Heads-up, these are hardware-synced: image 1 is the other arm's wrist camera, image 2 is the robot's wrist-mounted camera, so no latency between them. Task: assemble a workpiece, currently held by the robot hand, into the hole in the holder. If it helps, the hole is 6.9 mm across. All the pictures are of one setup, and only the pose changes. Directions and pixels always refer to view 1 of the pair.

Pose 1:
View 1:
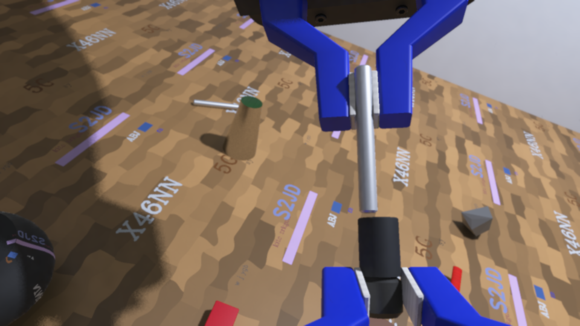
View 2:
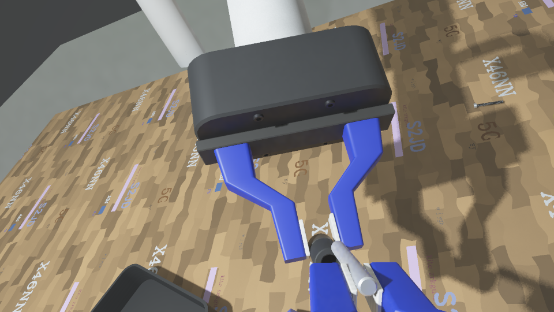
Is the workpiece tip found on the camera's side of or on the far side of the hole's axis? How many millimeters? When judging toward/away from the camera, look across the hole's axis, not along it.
7 mm to the camera's side
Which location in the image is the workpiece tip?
[368, 212]
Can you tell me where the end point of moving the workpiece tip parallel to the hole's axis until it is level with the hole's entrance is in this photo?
[368, 216]

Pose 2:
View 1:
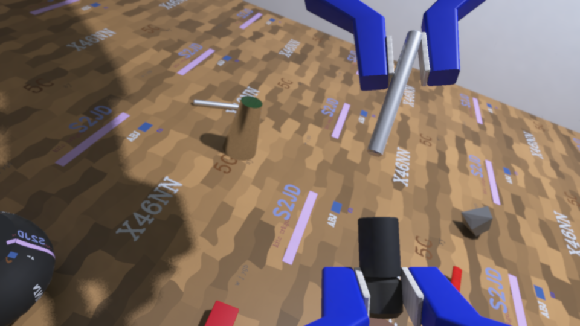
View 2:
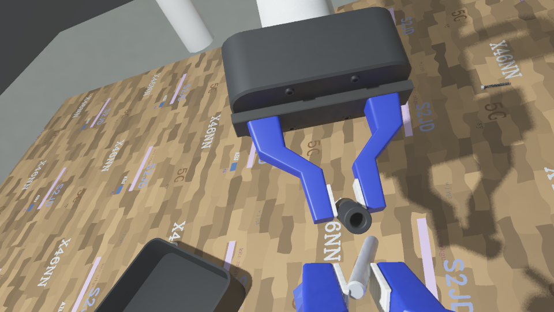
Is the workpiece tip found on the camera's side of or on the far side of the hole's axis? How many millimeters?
4 mm to the far side
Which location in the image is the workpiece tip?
[373, 154]
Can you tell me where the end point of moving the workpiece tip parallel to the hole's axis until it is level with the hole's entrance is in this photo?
[376, 218]

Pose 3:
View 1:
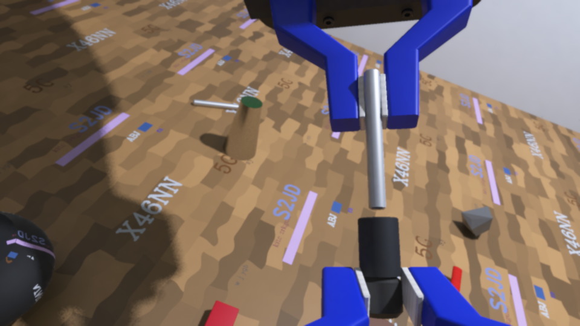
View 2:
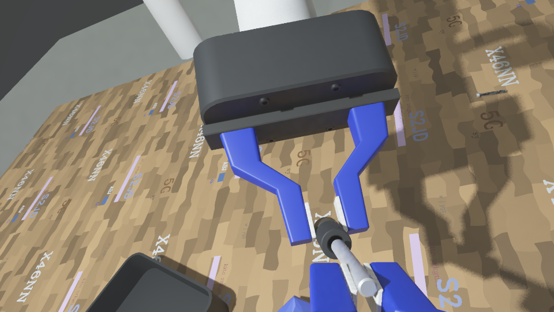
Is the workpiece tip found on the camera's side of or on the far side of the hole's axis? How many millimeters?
0 mm
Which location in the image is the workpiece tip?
[377, 209]
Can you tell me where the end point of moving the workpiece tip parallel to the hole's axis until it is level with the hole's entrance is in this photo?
[377, 218]

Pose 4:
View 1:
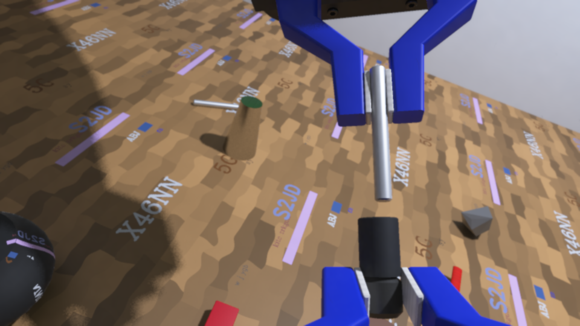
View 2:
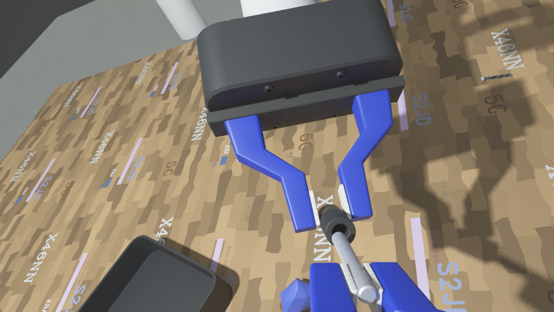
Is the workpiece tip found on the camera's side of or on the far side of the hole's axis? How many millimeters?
1 mm to the far side
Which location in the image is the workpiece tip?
[383, 201]
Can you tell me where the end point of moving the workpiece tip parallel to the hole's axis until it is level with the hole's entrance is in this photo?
[384, 218]
